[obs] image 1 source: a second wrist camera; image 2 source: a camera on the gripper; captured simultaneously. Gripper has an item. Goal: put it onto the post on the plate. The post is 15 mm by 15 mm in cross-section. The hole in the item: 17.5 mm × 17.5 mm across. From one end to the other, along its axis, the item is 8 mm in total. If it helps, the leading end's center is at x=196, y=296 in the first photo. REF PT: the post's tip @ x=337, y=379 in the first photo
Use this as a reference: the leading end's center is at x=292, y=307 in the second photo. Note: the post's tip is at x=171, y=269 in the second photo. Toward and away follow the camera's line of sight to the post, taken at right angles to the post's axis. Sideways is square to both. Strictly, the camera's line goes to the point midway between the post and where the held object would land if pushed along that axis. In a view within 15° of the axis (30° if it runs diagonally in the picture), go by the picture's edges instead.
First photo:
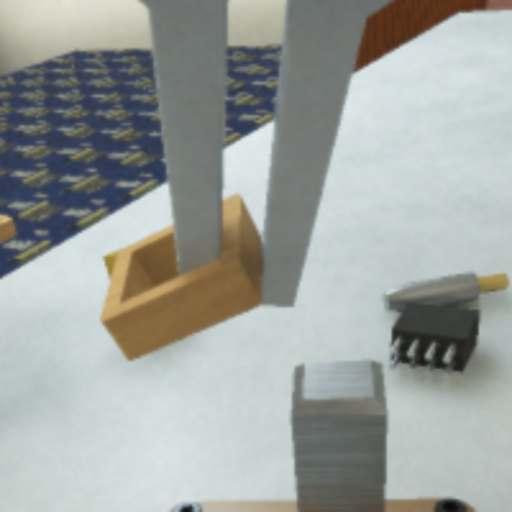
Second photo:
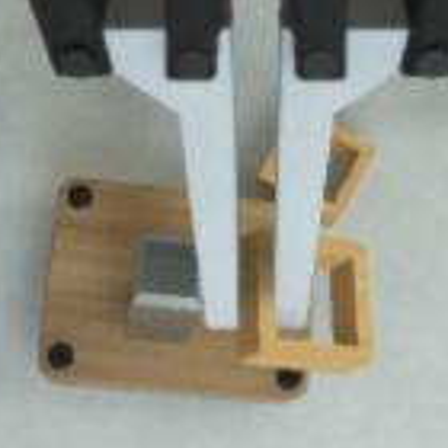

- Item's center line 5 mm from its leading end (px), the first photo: x=182, y=271
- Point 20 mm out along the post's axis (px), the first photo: x=335, y=264
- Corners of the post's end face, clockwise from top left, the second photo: x=146, y=240, x=200, y=246, x=196, y=298, x=141, y=293
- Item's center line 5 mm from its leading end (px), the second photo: x=306, y=300
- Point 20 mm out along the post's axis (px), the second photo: x=179, y=241
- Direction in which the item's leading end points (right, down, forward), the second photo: [-0.48, 0.27, 0.83]
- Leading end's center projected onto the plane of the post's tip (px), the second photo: x=280, y=320
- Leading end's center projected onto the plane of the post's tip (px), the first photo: x=206, y=359
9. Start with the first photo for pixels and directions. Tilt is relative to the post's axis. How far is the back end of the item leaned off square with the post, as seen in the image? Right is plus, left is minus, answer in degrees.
-20°
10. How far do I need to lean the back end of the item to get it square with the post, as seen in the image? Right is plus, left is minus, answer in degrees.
20°
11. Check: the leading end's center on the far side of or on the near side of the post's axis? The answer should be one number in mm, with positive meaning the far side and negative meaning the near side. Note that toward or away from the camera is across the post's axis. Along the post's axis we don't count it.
11
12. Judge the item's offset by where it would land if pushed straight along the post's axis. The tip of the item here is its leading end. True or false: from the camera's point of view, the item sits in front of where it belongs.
False
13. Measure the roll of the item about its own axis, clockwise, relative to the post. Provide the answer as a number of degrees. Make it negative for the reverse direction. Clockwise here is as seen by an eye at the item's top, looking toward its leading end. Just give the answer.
-4
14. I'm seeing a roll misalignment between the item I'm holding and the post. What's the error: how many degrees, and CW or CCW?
4° CCW
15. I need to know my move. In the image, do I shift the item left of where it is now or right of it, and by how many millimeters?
Right of it, 22 mm
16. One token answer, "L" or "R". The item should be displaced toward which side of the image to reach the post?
R
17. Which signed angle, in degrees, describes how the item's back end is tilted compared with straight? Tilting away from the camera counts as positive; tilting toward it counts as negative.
-3°
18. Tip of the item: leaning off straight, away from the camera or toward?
Away
